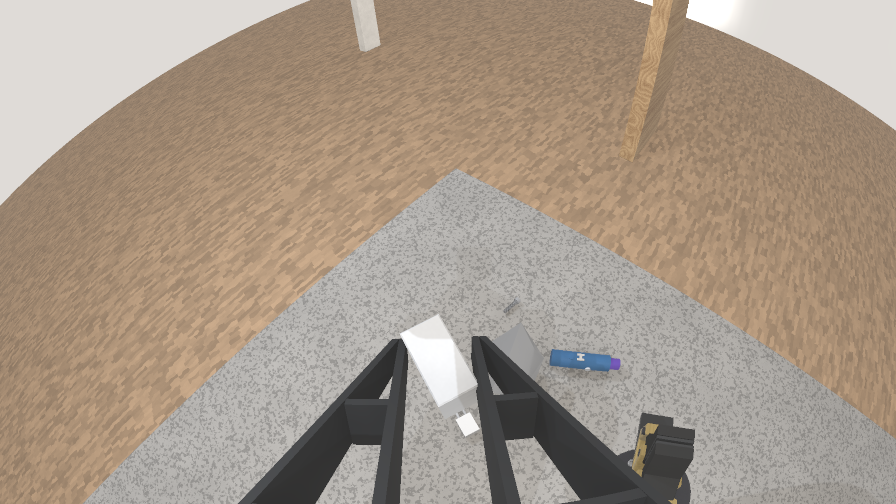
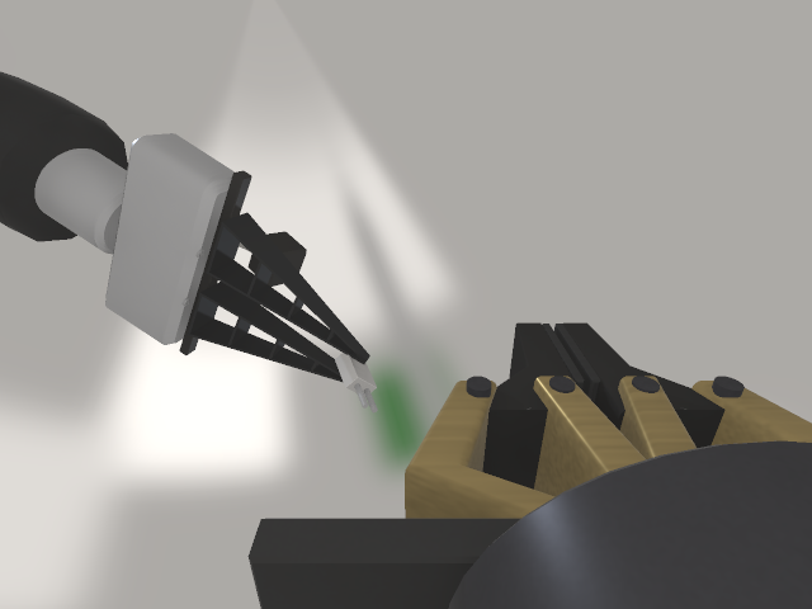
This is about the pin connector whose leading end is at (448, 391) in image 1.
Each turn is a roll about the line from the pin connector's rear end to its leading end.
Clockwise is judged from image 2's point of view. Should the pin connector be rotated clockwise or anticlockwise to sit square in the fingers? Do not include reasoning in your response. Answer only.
Anticlockwise
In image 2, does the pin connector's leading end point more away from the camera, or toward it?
Toward
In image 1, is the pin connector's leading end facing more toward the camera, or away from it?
Away
